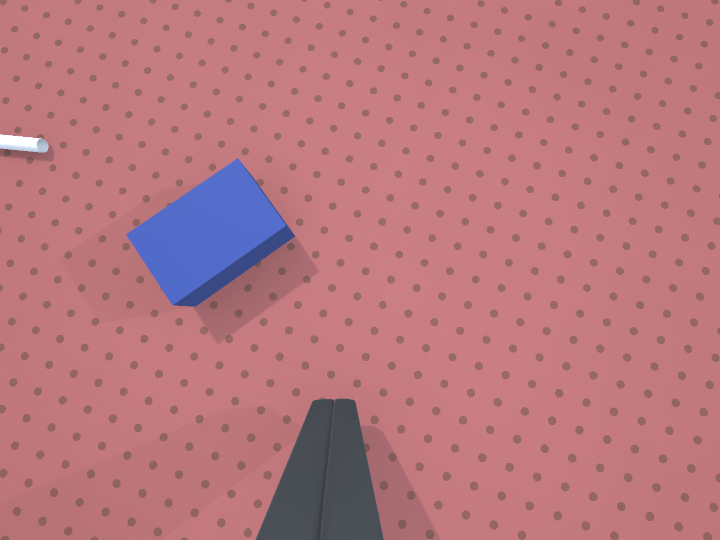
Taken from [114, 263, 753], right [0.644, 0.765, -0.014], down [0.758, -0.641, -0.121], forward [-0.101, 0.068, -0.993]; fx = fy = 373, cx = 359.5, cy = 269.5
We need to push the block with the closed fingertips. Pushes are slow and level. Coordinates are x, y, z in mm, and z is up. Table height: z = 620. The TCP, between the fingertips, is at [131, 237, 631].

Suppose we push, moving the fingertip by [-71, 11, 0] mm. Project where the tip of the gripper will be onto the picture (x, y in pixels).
[224, 221]

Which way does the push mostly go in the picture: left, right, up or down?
up

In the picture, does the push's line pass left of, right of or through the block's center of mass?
Right of it

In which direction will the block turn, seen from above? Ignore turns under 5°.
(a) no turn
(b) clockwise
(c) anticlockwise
c
